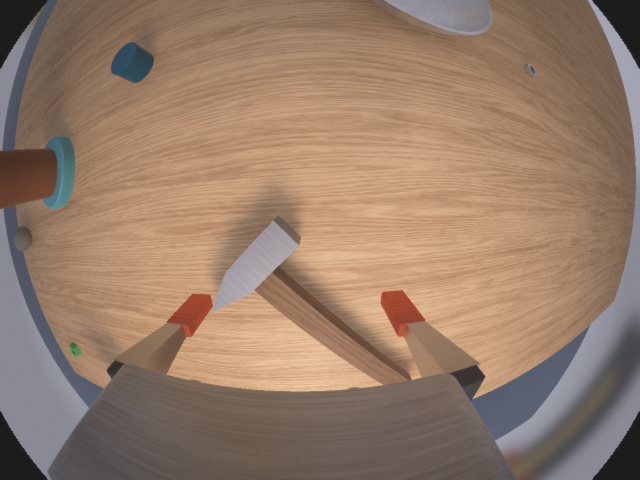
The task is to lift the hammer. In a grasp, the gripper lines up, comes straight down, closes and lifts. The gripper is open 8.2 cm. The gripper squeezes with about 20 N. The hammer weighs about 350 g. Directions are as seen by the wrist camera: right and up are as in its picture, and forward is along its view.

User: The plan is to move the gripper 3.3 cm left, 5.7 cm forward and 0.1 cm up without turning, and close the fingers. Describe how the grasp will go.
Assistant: It's held firmly, and lifts cleanly.

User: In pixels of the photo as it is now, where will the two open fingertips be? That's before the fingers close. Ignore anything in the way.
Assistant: [207, 277] and [313, 277]

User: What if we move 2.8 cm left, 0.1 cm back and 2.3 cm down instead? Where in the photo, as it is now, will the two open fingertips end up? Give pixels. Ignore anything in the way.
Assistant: [173, 334] and [321, 343]

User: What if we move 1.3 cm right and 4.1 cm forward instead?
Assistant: [257, 286] and [383, 281]

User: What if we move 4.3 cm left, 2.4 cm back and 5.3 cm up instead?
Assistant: [119, 191] and [281, 169]
